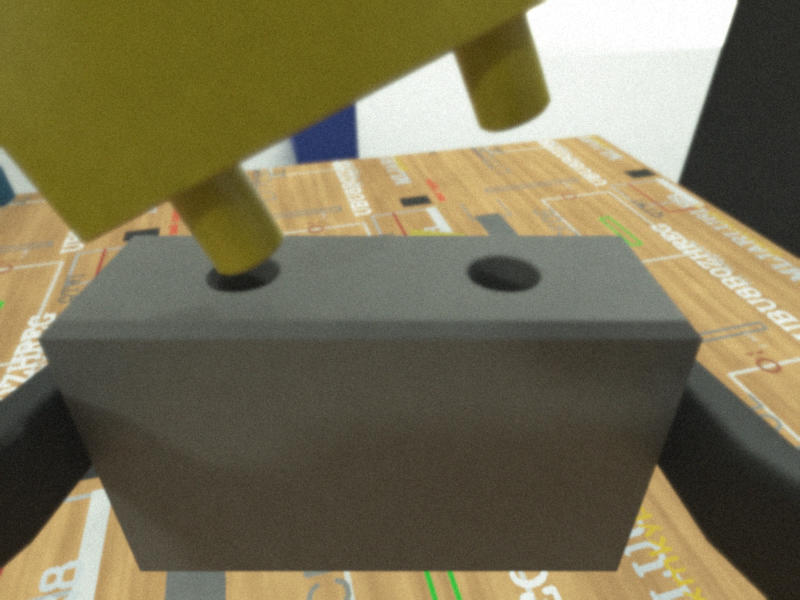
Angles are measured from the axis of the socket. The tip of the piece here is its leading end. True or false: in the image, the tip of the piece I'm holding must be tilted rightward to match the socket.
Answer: False
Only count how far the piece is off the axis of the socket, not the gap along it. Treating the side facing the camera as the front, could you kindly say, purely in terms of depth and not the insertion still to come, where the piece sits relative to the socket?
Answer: In front of it
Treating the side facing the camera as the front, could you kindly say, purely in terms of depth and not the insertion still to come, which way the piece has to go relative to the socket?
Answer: Toward the back
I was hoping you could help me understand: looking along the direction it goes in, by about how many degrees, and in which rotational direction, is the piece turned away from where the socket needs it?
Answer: 15° counterclockwise
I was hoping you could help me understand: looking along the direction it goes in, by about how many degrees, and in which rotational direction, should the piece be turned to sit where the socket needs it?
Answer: 15° clockwise
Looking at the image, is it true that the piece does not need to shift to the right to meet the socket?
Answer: Yes
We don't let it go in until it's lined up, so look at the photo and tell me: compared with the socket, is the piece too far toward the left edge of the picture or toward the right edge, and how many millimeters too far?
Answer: Toward the right edge, 1.8 mm
